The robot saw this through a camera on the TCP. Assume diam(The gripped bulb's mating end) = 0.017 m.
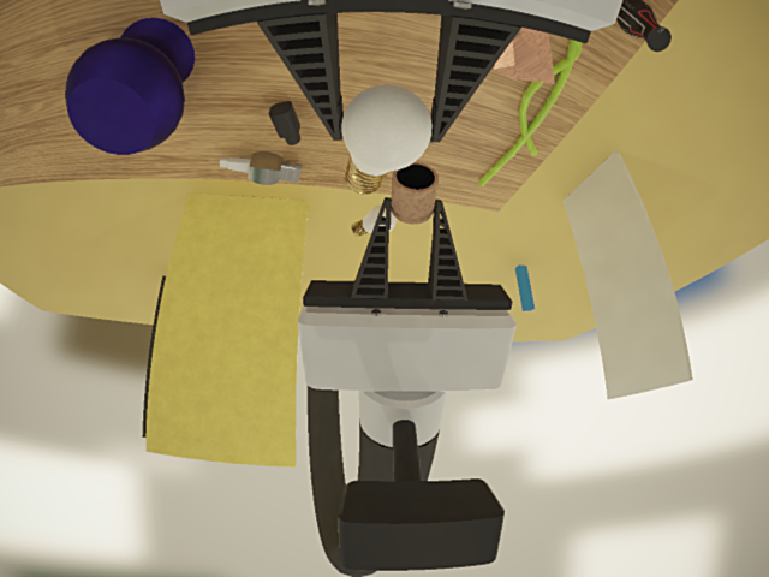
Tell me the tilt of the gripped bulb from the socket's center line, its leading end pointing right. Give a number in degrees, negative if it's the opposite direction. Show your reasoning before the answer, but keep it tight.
Leading end at (362, 178)
50 mm back along its center line: (399, 102)
If it were straight, that would be at (358, 75)
The difference has a component of 43.0 px right
At about 3.04 px/mm, that's 43.0 / 3.04 = 14.1 mm
Its back end leans asin(14.1 / 50) = 16° that way, so its leading end points left
Answer: -16

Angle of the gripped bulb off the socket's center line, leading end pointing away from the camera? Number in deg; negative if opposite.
+15

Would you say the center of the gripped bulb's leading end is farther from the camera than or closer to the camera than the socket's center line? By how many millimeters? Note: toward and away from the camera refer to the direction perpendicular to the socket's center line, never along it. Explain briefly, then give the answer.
Leading end at (362, 178), socket at (415, 176)
Gap along the axis ≈ 3.9 mm
Pushed straight in, it lands at (362, 185)
Its miss has a component of 10.6 px closer to the camera
Scale that way ≈ 1.47 px/mm
Offset = 10.6 / 1.47 = 7.2 mm
Answer: Closer, 7.2 mm
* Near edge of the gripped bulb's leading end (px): (360, 193)
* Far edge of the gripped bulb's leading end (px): (364, 164)
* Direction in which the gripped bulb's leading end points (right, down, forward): [-0.29, 0.22, 0.93]
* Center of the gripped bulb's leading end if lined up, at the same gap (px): (416, 169)
